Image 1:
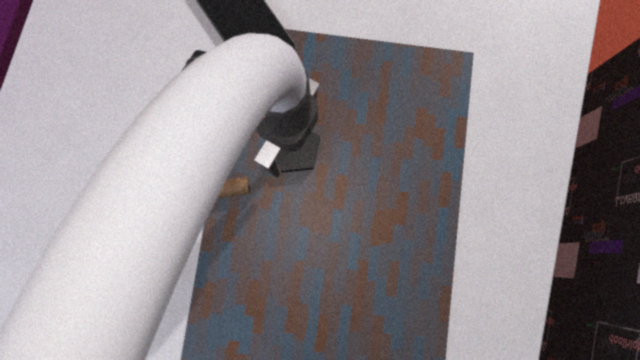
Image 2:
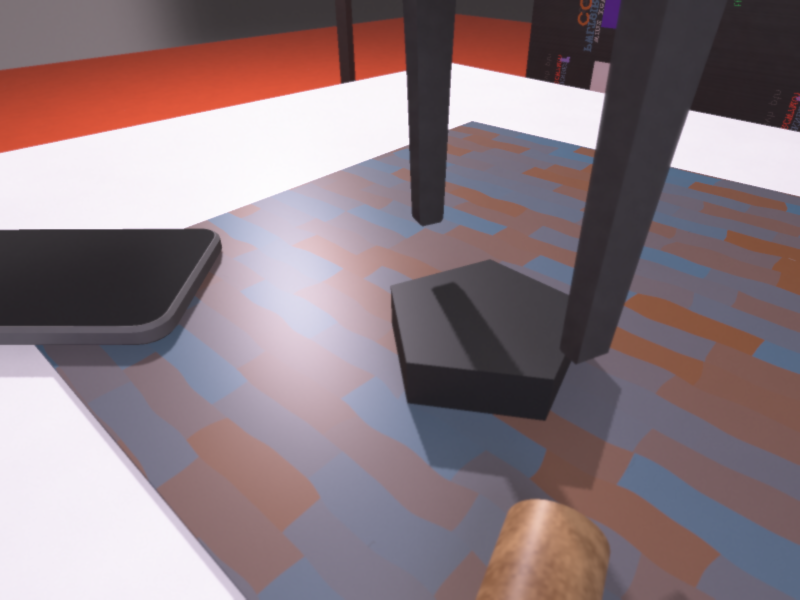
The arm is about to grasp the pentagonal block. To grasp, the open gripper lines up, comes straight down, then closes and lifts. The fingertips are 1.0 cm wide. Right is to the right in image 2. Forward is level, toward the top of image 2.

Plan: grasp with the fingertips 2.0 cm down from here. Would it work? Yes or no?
Yes
